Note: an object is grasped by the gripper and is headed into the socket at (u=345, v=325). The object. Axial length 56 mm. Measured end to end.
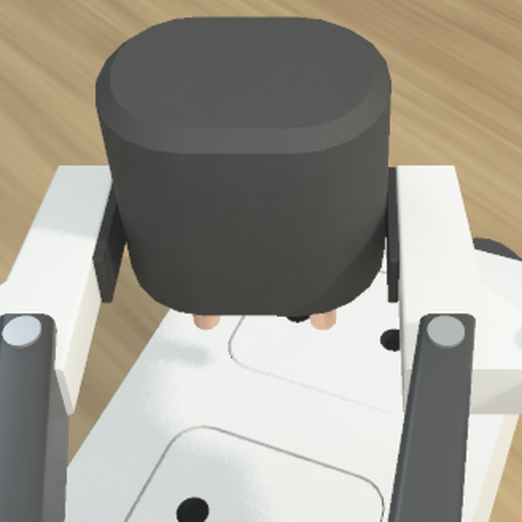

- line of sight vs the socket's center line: 40°
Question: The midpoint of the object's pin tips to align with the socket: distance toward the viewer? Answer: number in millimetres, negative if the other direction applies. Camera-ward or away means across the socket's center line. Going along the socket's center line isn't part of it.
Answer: -13.5
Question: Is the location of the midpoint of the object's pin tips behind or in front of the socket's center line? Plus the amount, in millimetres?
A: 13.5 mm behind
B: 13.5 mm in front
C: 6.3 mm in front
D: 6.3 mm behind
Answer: B
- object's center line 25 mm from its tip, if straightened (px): [256, 210]
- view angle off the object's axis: 34°
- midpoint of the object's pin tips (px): [265, 320]
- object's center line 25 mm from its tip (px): [256, 223]
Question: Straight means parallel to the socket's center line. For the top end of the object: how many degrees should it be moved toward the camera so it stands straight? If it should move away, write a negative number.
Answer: -6°
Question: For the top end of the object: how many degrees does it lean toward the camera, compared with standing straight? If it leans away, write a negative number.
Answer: +6°
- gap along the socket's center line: 18.7 mm
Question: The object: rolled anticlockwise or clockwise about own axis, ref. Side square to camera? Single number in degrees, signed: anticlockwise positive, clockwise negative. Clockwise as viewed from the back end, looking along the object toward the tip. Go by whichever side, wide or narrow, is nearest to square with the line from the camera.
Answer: -8
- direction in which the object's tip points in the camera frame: [-0.01, 0.73, 0.68]
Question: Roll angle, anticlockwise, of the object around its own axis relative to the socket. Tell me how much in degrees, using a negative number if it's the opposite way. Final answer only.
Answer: 20
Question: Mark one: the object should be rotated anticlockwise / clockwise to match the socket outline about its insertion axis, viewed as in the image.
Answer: clockwise
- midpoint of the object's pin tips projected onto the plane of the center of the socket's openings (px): [270, 391]
